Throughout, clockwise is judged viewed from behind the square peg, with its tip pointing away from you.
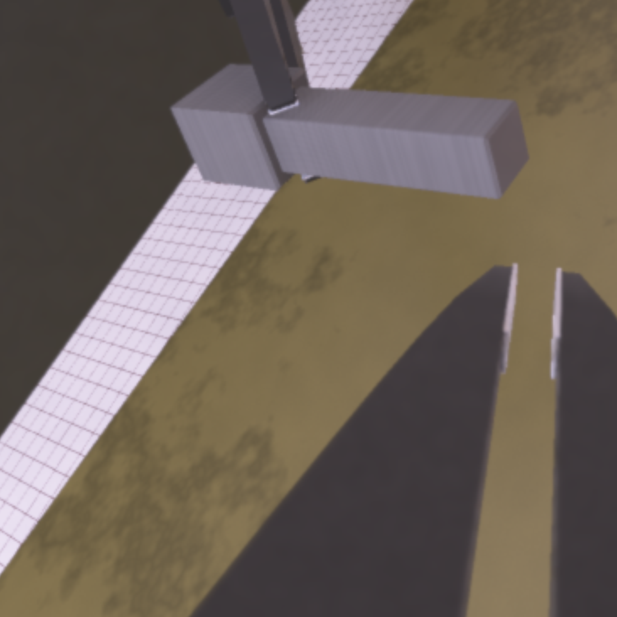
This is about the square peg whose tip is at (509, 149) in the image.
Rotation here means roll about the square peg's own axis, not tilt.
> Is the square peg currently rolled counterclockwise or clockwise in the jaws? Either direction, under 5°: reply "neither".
counterclockwise
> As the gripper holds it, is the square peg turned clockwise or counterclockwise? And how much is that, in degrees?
counterclockwise, 15°
